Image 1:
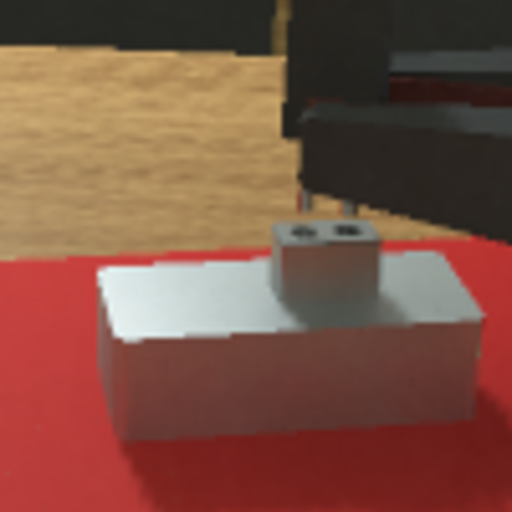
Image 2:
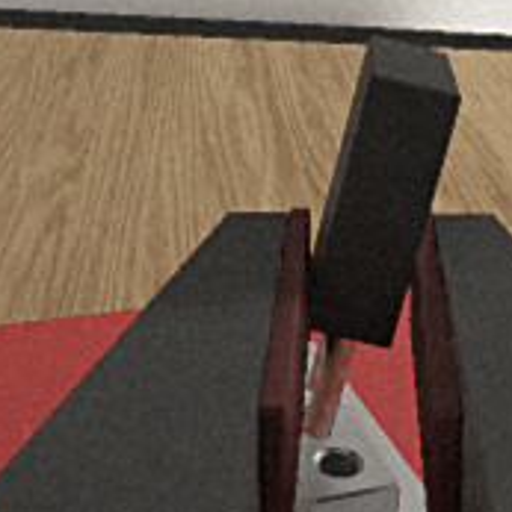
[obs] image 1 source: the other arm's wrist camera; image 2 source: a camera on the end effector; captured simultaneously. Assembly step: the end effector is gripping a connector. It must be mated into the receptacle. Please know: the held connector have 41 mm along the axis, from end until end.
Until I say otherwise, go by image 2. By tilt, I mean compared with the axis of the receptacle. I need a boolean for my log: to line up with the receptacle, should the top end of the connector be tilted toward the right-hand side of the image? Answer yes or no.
no
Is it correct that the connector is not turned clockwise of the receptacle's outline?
No
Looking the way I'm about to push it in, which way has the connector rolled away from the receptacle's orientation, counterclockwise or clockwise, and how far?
Clockwise, 24°.
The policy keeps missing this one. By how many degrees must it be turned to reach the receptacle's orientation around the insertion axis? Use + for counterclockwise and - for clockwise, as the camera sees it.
24°
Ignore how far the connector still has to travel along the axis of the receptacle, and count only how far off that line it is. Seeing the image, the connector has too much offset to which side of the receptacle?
The left
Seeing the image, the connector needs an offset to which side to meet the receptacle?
The right
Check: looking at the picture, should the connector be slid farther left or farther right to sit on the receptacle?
Farther right
